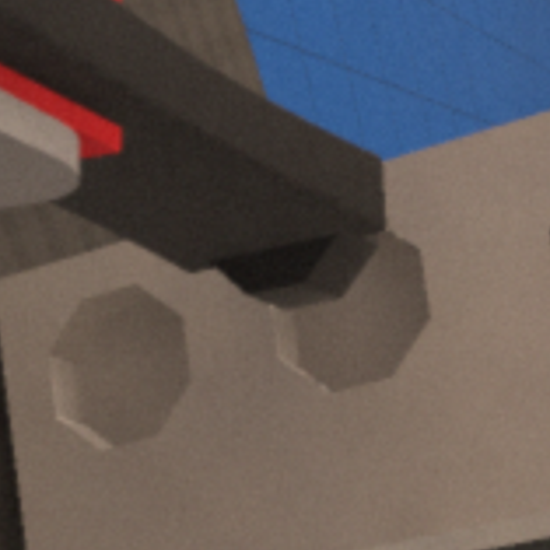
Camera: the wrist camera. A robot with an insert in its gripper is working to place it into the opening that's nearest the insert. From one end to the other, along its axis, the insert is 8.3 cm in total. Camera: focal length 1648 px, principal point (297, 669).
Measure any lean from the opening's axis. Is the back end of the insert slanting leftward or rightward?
It slants leftward.
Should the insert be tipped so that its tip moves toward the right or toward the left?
Its tip should move toward the left.
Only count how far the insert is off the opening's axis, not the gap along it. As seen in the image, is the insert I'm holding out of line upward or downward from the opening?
upward
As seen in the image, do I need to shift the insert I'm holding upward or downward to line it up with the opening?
downward
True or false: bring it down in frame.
True
